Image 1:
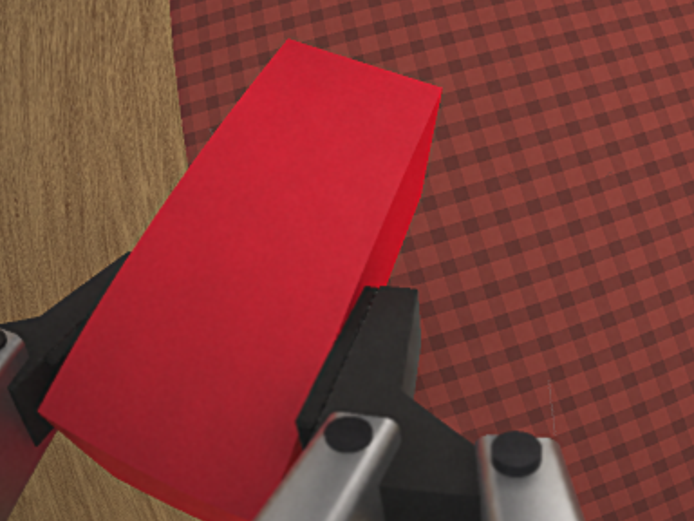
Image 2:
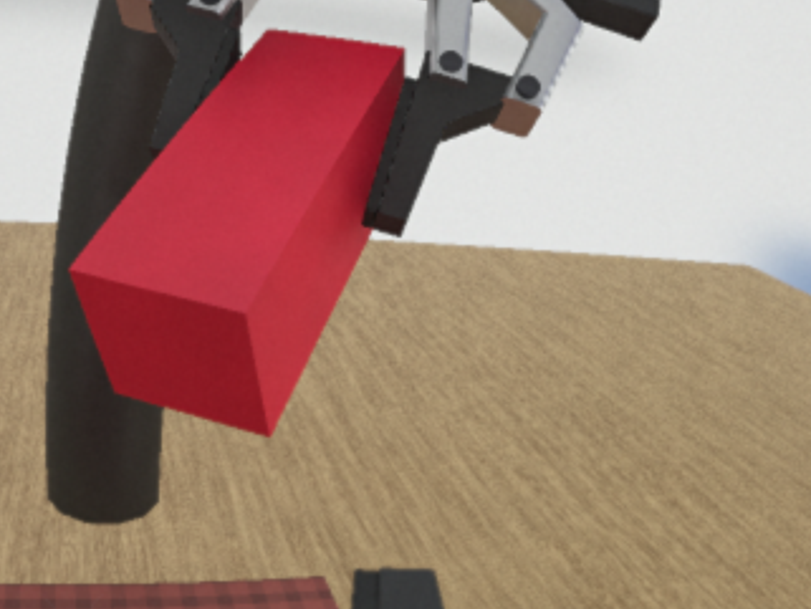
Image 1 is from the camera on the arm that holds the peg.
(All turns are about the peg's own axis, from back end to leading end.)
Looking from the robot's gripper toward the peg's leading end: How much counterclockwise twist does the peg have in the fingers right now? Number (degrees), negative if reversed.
-14
